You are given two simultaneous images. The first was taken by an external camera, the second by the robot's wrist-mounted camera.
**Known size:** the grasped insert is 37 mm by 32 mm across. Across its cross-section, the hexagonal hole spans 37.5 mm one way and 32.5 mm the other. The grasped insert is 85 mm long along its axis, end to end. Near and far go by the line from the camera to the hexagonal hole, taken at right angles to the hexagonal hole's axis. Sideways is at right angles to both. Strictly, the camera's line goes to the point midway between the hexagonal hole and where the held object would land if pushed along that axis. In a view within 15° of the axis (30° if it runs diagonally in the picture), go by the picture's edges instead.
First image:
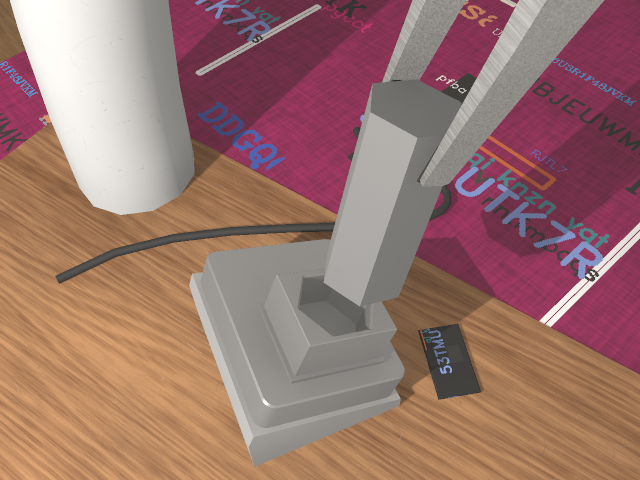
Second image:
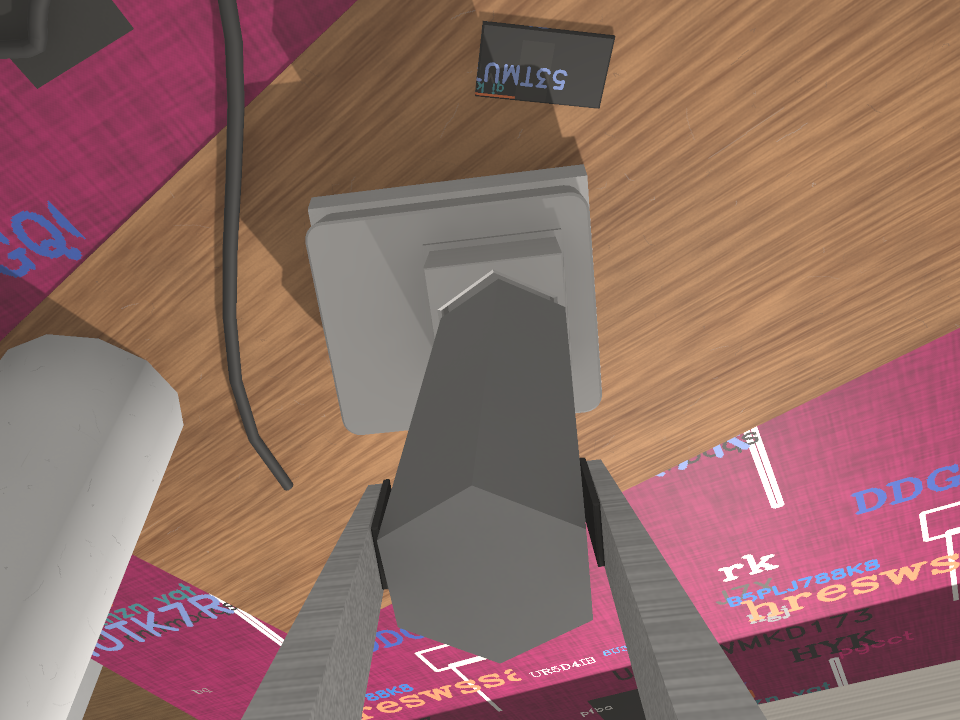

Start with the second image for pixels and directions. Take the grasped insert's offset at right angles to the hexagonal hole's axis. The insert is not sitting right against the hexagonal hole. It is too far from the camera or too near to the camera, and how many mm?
Too near to the camera, by 4 mm.
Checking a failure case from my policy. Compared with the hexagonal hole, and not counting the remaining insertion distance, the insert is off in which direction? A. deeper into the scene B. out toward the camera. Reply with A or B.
B
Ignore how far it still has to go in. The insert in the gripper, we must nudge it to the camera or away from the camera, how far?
Away from the camera, 4 mm.
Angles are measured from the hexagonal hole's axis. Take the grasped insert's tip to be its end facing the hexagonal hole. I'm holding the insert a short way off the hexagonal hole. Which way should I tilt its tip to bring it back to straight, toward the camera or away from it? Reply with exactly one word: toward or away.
away
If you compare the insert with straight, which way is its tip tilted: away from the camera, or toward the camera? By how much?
Toward the camera, 6 degrees
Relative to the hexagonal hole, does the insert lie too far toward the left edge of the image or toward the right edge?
It lies too far toward the right edge.
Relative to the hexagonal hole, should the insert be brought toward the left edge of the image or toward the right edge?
It should be brought toward the left edge.
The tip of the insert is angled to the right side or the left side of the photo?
It is angled to the right side.
